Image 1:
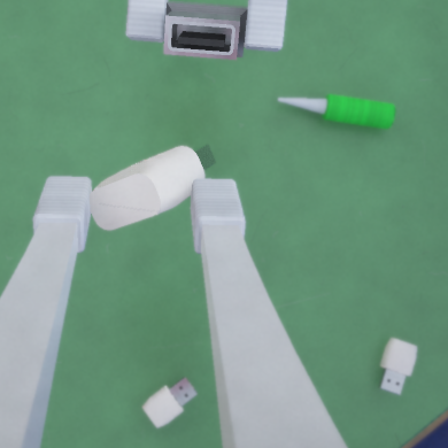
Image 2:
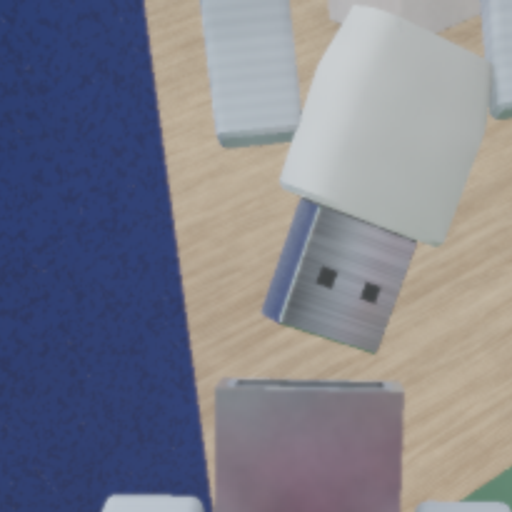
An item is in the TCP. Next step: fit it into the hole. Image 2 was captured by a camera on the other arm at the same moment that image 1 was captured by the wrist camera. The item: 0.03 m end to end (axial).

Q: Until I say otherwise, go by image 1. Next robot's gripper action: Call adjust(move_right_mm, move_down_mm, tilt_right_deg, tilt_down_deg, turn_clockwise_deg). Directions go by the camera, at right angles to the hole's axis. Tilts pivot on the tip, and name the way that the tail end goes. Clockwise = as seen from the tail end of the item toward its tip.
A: adjust(2.1, -26.0, 19, 2, 30)
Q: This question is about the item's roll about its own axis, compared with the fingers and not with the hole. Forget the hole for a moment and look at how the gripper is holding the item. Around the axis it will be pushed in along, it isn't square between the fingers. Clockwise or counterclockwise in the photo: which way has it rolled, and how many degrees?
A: counterclockwise, 27 degrees
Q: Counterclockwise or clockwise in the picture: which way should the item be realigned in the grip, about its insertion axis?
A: clockwise
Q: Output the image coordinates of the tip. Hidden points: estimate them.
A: [189, 161]
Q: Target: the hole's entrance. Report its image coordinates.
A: [201, 37]
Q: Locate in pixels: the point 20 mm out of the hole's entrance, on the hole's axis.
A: [194, 51]
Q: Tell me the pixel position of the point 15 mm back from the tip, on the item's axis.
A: [159, 180]
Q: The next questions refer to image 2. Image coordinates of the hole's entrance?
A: [310, 384]
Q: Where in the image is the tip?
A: [318, 334]
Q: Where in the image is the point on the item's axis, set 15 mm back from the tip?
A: [370, 189]
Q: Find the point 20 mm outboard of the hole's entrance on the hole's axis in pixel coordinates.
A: [313, 130]
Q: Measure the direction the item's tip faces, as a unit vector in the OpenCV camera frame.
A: [-0.35, 0.91, 0.24]
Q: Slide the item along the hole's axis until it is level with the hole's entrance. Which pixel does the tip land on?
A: [318, 355]
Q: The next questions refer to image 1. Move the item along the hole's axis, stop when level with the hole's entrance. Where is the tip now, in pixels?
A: [190, 159]
